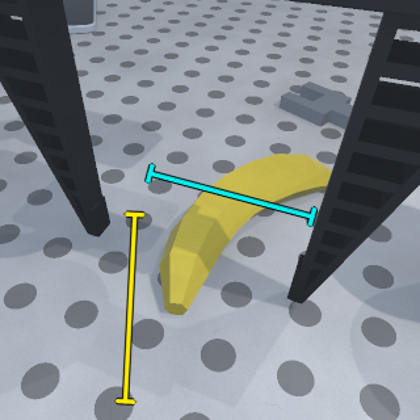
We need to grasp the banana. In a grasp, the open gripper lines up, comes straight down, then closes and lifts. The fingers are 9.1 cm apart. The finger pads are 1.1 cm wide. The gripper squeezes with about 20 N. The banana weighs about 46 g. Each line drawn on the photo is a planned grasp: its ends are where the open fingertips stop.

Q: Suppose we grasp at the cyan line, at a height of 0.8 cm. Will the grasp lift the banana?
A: Yes
